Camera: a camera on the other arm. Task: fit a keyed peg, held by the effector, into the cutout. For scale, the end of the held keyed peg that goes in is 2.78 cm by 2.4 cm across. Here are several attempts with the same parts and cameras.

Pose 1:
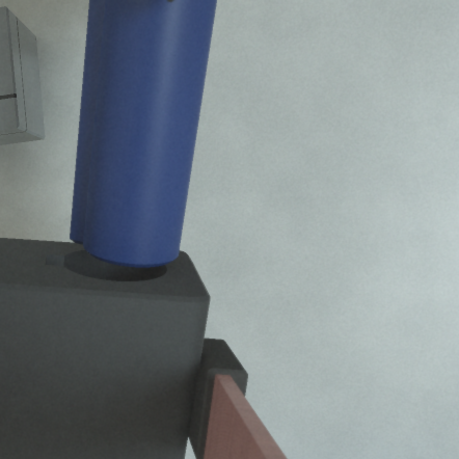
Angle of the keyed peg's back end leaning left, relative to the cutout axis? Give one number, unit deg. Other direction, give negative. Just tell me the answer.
-1

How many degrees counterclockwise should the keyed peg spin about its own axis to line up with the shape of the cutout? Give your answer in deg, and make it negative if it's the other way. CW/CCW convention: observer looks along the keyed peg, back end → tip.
+27

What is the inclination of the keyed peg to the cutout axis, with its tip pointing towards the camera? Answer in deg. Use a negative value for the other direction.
-2

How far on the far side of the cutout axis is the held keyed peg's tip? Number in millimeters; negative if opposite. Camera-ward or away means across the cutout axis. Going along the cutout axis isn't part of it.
+3.1
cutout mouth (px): (113, 264)
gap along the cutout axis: 2.4 mm

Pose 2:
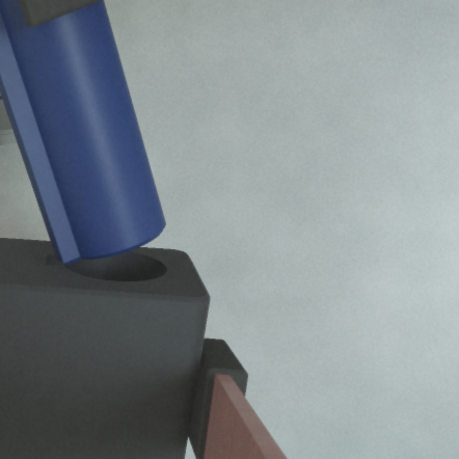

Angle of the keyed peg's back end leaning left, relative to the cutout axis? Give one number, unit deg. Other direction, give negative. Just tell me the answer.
+22

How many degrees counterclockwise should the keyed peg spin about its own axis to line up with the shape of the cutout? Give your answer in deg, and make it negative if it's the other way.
-20
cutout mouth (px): (113, 264)
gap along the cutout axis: 5.9 mm

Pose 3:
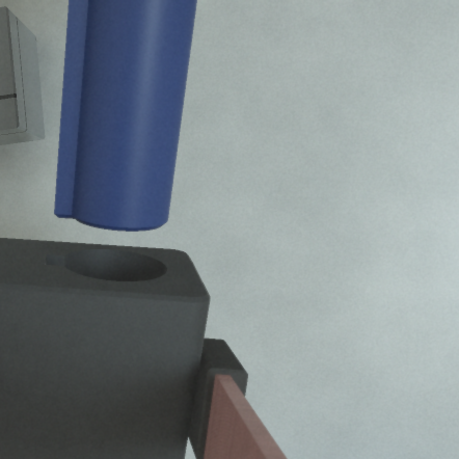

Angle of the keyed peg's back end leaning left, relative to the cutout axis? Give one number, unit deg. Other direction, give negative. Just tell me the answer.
0

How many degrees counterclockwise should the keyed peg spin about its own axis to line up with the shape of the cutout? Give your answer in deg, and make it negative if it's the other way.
0

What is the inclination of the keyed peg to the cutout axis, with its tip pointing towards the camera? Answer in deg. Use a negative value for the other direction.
0

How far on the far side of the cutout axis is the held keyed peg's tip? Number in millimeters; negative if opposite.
+1.1
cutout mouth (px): (113, 264)
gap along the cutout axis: 11.1 mm

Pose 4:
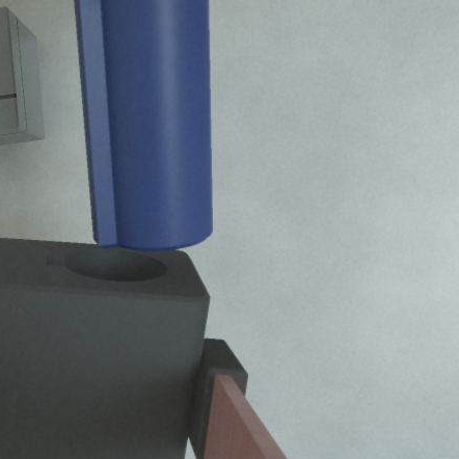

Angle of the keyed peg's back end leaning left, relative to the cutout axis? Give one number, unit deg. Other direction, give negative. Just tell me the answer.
+9

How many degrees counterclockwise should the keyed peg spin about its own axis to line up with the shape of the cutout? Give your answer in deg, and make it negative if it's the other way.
-11

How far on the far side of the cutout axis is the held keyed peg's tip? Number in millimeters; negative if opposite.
-2.6
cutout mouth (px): (113, 264)
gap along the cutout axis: 8.4 mm

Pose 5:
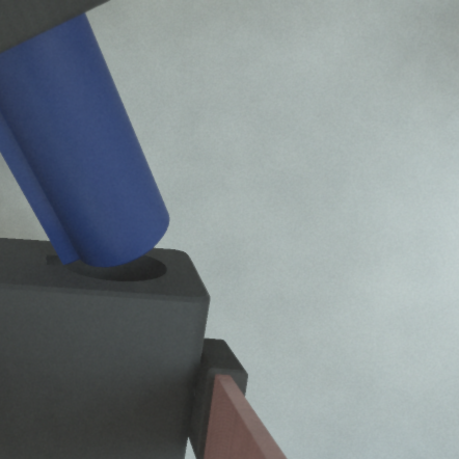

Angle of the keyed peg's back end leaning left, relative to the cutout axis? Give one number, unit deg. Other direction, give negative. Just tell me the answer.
+26

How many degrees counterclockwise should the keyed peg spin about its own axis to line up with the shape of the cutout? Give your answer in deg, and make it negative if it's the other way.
-2

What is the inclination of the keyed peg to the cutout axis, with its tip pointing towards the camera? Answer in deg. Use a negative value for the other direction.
-23

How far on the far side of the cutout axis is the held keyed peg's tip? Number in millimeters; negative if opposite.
-1.4
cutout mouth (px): (113, 264)
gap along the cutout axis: 7.6 mm

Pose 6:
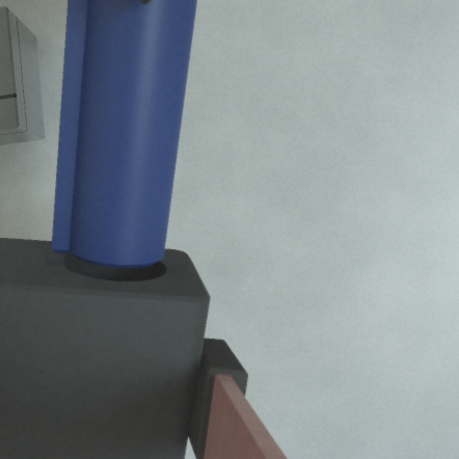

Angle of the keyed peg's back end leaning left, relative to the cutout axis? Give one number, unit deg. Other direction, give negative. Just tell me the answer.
0

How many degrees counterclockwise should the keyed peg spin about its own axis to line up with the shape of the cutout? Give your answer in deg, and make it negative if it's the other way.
0

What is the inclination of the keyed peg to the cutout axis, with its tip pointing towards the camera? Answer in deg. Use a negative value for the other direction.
0

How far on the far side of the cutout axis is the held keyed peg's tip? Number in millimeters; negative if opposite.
0.0
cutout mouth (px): (113, 264)
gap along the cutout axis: 2.5 mm

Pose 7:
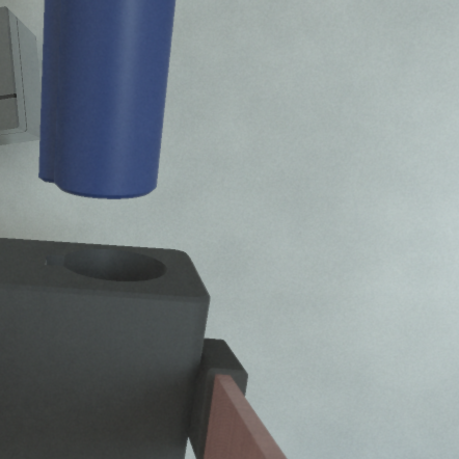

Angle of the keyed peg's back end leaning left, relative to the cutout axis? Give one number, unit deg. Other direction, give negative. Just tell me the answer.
+1

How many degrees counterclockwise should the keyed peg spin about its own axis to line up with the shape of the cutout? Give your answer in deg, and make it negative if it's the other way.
+23

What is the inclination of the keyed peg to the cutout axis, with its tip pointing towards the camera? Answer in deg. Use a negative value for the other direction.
-2

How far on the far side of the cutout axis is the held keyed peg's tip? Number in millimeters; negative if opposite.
-4.5
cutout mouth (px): (113, 264)
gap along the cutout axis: 19.8 mm

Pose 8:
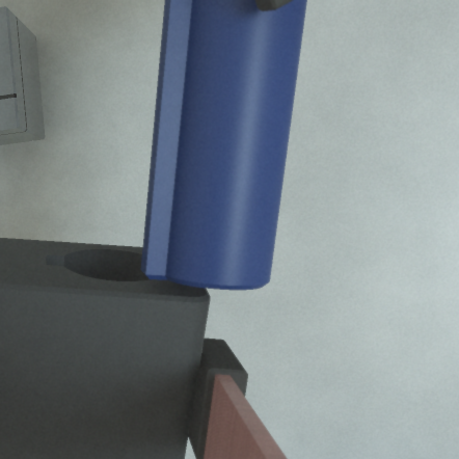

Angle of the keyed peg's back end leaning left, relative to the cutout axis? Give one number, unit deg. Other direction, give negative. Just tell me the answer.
+2

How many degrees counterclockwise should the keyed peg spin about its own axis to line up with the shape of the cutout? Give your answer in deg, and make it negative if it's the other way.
-5

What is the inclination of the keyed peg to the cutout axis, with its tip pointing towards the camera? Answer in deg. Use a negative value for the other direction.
+8

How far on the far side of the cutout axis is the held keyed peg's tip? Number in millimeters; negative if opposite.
-12.7
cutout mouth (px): (113, 264)
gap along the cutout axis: 2.6 mm
